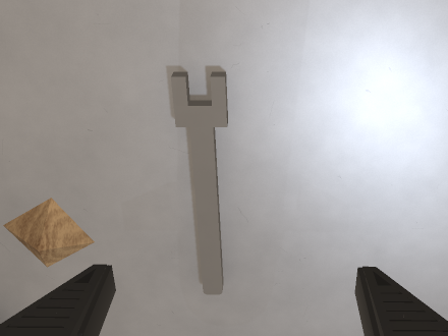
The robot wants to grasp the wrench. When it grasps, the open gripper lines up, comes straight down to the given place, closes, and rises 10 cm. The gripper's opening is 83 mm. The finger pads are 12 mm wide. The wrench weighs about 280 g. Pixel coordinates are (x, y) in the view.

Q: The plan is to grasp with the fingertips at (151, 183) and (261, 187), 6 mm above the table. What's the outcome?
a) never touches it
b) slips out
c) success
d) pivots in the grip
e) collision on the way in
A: c
